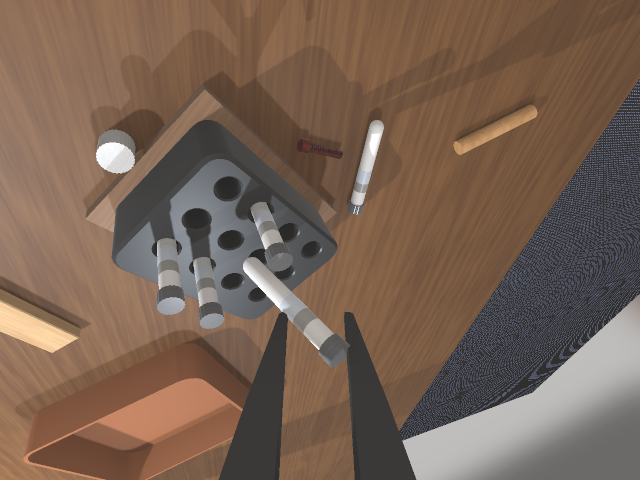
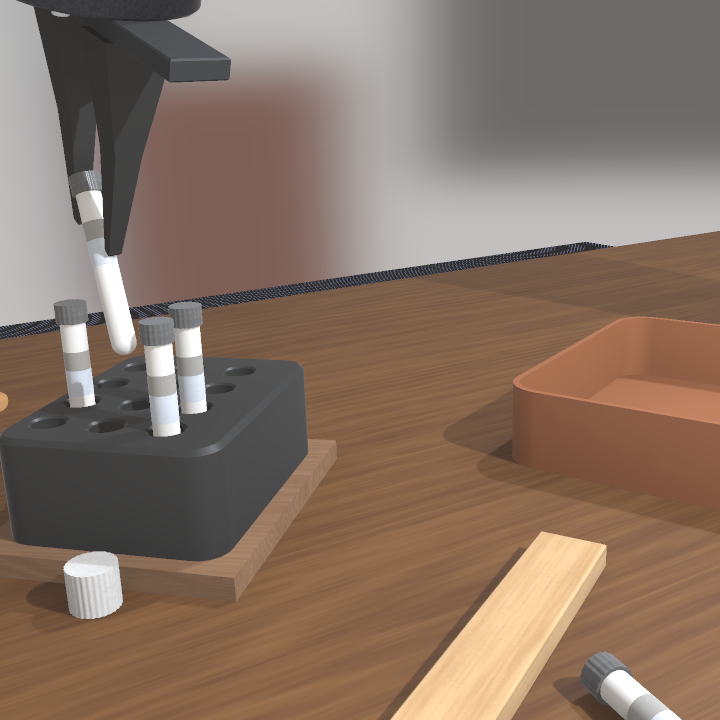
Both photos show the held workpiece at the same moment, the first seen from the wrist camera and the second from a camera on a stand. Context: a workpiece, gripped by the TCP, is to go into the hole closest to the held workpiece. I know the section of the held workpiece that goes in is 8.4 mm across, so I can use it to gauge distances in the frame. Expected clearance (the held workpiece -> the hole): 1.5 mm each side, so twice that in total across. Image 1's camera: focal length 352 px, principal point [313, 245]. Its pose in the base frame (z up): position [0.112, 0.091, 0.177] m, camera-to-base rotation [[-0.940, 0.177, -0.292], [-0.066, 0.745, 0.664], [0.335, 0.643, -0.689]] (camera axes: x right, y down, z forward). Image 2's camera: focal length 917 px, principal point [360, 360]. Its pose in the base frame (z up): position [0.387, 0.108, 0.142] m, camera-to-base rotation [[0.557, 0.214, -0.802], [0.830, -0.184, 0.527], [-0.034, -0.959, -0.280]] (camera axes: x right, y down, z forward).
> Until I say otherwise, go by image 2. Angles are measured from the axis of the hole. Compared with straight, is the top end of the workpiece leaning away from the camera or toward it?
Away
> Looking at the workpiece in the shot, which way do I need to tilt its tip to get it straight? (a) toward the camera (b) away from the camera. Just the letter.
b
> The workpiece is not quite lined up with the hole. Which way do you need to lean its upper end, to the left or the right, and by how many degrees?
To the right, 7°
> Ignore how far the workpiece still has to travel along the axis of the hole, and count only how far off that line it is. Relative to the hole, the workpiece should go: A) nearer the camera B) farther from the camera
A
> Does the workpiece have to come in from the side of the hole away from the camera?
Yes
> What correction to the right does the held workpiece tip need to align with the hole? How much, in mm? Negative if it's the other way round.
2
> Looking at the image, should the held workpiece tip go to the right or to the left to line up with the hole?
Right
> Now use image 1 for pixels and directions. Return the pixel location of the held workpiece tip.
[247, 261]
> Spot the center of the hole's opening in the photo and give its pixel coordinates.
[231, 240]
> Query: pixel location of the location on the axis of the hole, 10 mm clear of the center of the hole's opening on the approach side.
[234, 253]
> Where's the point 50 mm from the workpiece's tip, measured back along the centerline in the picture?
[318, 333]
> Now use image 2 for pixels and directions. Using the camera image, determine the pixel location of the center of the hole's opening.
[137, 404]
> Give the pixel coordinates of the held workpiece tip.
[126, 354]
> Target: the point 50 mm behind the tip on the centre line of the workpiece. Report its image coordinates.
[92, 210]
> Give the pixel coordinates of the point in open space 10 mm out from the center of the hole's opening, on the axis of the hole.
[134, 376]
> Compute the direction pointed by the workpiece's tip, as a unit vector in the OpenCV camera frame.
[0.24, 0.97, -0.02]
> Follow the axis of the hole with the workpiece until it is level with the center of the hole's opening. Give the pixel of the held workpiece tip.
[131, 401]
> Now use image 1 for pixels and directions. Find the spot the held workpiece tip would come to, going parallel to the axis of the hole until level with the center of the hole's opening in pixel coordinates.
[240, 238]
